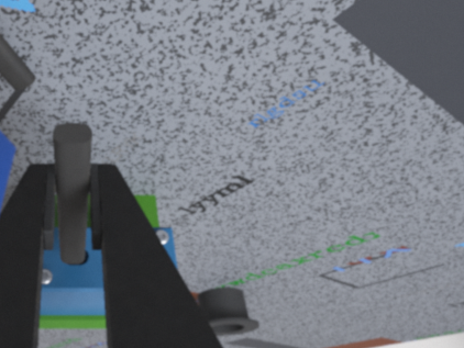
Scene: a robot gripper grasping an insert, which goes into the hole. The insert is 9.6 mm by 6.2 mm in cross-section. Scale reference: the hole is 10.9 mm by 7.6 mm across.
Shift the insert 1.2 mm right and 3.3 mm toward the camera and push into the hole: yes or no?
No. That move goes the wrong way. Shift the insert 1.2 mm right and 3.3 mm away from the camera. Then slide it straight in.
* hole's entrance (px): (75, 256)
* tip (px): (72, 256)
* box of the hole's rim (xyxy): [62, 247, 88, 265]
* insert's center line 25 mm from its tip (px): (72, 227)
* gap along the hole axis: 7.8 mm
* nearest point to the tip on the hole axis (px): (75, 248)
